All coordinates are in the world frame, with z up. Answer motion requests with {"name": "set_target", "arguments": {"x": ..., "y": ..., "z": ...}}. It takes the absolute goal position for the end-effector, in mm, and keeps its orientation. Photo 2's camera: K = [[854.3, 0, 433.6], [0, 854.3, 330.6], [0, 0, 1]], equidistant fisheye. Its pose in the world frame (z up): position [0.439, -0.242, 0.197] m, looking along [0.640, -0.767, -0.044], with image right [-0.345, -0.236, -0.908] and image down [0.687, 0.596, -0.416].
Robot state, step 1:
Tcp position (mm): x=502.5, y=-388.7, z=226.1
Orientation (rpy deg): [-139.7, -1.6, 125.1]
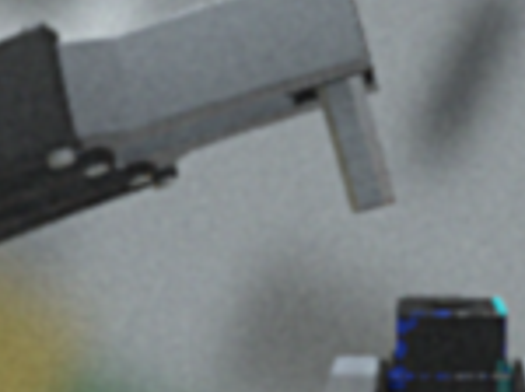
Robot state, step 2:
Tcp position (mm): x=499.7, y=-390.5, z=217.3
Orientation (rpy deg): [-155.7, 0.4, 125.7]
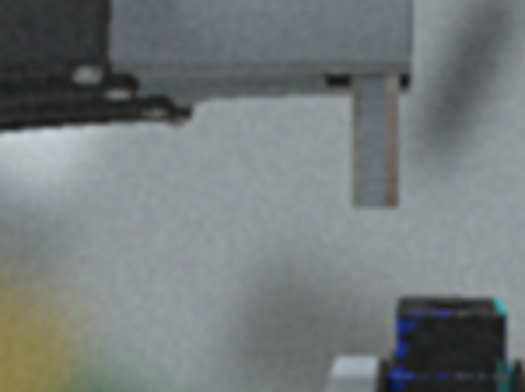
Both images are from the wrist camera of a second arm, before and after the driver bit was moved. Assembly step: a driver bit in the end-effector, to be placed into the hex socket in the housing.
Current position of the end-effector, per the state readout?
x=499.7, y=-390.5, z=217.3
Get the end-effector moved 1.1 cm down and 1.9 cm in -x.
{"name": "set_target", "arguments": {"x": 480.7, "y": -390.5, "z": 206.3}}
